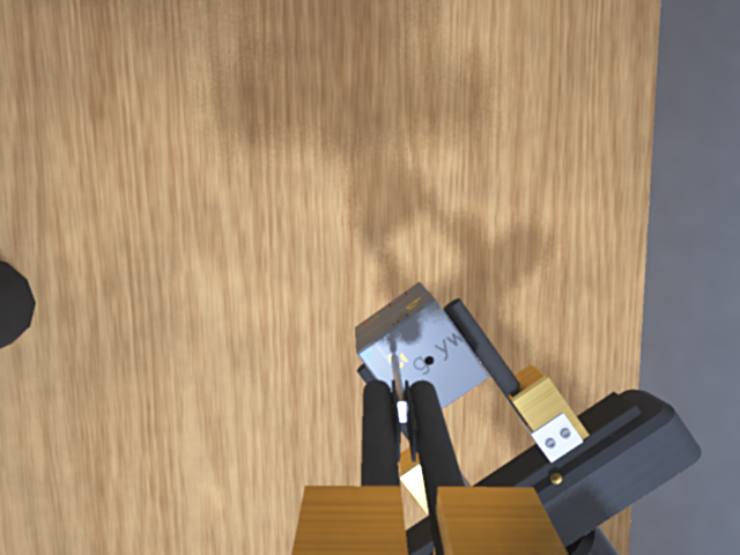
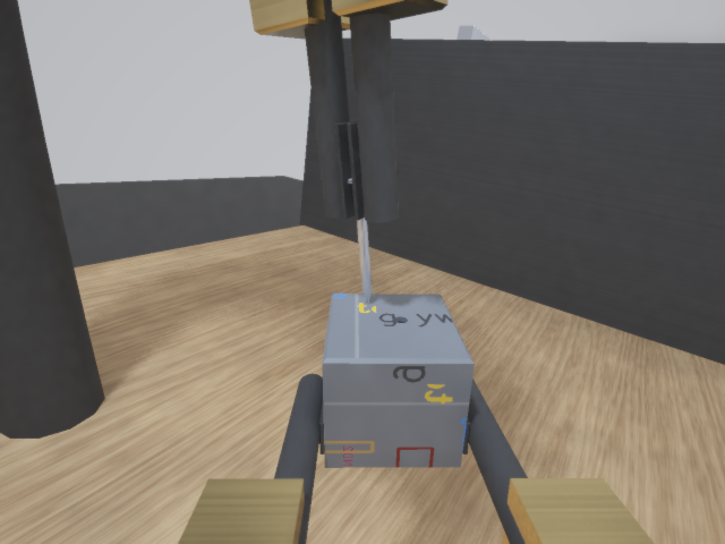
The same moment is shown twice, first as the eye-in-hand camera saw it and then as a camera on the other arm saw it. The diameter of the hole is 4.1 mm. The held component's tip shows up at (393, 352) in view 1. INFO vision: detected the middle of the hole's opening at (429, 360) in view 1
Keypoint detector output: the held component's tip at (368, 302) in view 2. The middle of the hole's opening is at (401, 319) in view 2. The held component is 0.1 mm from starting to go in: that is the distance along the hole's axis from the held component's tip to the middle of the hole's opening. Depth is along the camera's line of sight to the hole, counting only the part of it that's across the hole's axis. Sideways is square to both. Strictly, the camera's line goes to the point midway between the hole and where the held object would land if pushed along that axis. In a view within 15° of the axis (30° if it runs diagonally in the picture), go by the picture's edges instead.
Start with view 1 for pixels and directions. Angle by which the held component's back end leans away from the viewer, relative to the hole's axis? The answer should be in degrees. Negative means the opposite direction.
3

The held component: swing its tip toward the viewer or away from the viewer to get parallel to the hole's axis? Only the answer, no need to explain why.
away

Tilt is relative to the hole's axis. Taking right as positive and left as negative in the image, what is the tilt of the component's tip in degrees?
4°

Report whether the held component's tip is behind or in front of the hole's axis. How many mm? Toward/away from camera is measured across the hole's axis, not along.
9 mm in front

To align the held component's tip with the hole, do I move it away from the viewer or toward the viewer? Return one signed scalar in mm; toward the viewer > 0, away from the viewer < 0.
-9
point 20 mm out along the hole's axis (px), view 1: (440, 382)
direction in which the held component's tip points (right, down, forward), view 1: [0.00, -0.26, 0.97]
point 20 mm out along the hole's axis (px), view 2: (404, 256)
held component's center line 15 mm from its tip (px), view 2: (364, 260)
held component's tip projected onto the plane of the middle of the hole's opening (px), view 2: (368, 303)
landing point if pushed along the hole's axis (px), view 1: (393, 352)
